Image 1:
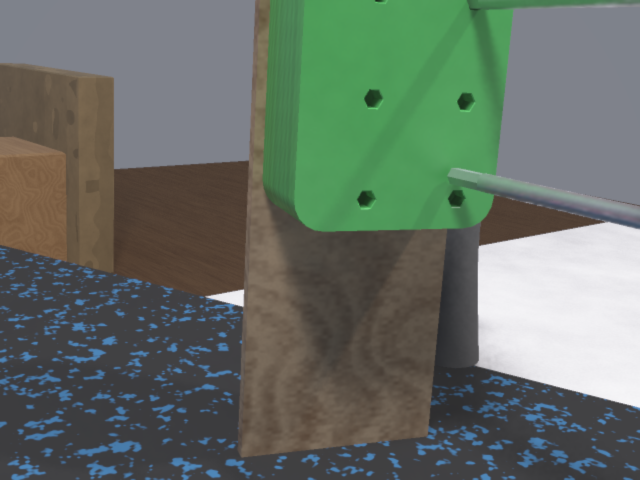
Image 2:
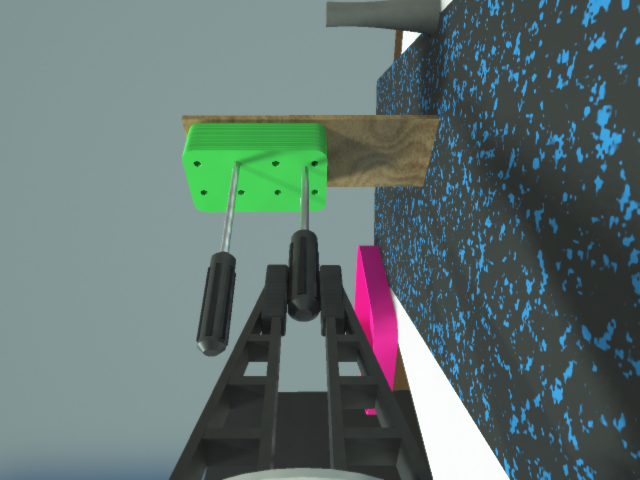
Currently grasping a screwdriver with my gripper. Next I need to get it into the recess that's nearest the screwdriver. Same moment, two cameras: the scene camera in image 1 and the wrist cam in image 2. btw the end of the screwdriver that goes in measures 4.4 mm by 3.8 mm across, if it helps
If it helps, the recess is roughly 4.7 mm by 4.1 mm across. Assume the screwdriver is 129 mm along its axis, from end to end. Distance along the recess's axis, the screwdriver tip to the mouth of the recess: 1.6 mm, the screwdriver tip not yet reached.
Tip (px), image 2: (305, 168)
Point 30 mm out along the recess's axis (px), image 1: (525, 226)
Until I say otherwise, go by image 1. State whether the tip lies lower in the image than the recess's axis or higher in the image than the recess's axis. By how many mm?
4.9 mm higher
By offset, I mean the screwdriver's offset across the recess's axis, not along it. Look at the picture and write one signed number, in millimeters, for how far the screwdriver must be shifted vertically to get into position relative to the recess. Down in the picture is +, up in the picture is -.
+4.9 mm
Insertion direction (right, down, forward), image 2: [-0.02, -0.76, 0.64]
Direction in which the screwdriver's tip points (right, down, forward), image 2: [-0.02, -0.56, 0.83]
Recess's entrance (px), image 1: (456, 198)
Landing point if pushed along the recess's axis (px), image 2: (305, 166)
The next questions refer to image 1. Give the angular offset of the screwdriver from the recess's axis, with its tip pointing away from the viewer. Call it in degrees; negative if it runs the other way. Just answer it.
-15
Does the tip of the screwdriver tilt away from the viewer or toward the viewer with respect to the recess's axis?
Toward
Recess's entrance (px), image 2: (315, 163)
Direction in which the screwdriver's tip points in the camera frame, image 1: [-0.58, -0.21, 0.79]
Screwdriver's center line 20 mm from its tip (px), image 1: (516, 190)
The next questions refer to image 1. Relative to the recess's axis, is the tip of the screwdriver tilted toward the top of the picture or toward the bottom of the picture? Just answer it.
Down
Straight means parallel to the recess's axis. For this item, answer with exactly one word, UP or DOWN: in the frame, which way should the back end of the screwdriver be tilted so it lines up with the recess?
DOWN
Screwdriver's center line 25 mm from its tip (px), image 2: (304, 187)
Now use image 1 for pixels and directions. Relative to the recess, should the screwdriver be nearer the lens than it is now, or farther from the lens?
Farther
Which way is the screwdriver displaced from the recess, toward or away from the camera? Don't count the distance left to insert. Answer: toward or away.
toward
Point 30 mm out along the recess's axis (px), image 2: (315, 199)
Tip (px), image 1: (453, 175)
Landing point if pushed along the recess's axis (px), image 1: (449, 174)
